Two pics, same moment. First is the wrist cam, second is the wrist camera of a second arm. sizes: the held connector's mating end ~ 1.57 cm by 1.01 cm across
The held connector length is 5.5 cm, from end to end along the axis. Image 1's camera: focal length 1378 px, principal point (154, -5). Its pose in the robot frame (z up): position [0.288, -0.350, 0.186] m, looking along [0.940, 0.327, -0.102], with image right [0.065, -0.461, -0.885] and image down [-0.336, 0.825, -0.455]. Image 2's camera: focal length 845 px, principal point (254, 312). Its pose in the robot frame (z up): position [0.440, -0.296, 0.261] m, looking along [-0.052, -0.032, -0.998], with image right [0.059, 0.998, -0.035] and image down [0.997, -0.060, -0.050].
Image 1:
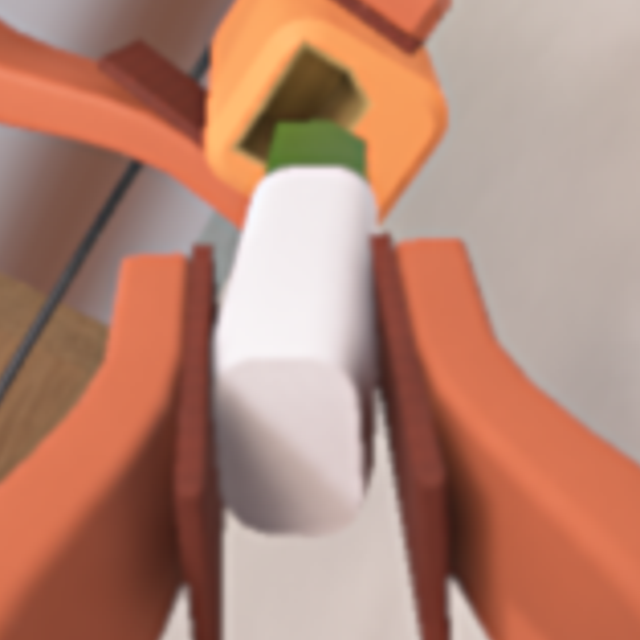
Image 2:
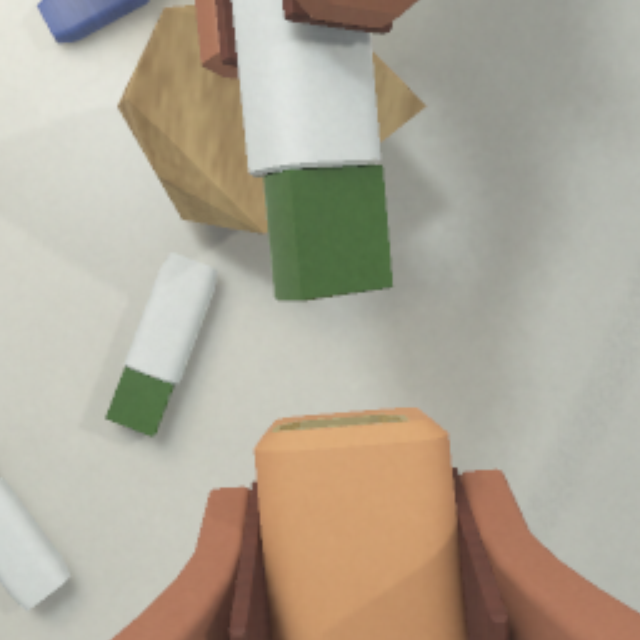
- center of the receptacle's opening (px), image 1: (305, 118)
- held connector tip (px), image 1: (326, 185)
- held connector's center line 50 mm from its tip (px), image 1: (292, 415)
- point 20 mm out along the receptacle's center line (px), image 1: (312, 186)
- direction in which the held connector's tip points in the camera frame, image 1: [0.17, -0.24, 0.96]
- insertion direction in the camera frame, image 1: [0.06, -0.30, 0.95]
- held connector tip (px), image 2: (326, 294)
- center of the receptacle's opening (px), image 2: (339, 422)
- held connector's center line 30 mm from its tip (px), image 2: (306, 76)
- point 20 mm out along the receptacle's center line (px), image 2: (325, 277)
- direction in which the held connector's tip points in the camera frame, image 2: [0.10, 0.99, 0.09]
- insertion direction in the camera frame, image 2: [0.09, 1.00, -0.04]
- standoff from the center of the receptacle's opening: 17.7 mm
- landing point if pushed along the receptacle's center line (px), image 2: (338, 420)
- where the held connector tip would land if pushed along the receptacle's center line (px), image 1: (318, 125)
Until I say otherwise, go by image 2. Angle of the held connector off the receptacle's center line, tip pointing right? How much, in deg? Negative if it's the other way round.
0
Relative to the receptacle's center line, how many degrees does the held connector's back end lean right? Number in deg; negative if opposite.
0
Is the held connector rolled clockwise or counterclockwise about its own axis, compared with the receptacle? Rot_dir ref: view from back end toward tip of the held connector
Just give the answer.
counterclockwise
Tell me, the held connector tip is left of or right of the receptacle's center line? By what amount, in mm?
left, 0.1 mm
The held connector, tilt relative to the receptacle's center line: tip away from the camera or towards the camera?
away
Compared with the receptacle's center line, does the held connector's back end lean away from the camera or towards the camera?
towards
